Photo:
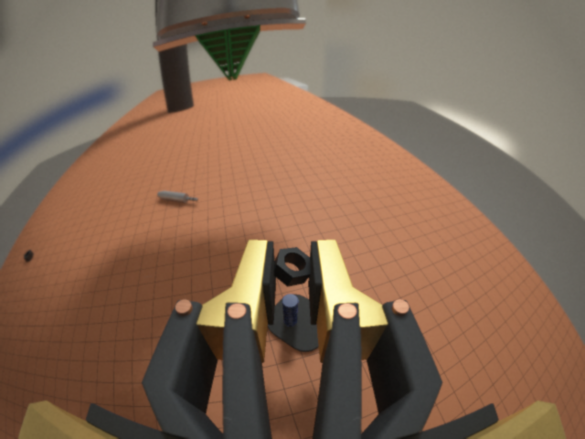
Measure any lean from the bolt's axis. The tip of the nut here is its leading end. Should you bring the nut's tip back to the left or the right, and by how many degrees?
The right, 19°

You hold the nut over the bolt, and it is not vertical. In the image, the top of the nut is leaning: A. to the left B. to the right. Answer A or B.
B

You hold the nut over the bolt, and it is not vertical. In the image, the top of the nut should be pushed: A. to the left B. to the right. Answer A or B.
A

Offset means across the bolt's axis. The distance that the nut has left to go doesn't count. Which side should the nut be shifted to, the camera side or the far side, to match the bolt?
The far side, 2.8 mm.

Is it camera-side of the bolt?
Yes.

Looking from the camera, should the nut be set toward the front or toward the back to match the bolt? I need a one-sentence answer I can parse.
It should be set toward the back.
